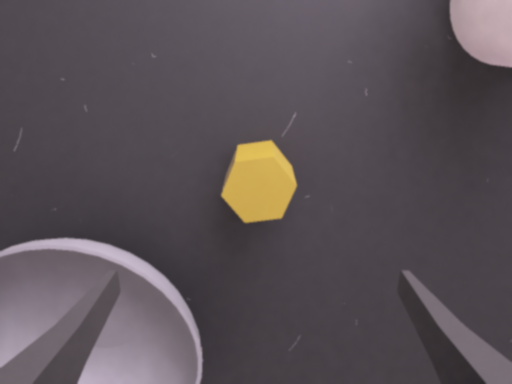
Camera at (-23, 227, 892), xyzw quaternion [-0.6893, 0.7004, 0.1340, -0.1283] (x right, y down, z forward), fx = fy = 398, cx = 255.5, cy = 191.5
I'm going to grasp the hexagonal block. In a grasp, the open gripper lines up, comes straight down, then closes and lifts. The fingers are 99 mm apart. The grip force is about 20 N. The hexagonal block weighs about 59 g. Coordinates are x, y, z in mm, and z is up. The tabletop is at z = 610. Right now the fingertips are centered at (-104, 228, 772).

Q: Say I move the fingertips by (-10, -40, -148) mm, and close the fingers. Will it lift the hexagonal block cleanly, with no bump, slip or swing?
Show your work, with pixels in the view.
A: Open fingertips: (245, 172) and (385, 172)
Their height above the table: 14 mm
Way in: a finger hits the hexagonal block at (244, 180).
Answer: No.

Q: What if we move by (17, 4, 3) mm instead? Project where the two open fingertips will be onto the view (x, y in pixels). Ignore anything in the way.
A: (97, 243) and (395, 242)

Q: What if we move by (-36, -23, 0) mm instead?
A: (192, 359) and (448, 359)

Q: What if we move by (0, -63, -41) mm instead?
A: (288, 226) and (509, 226)
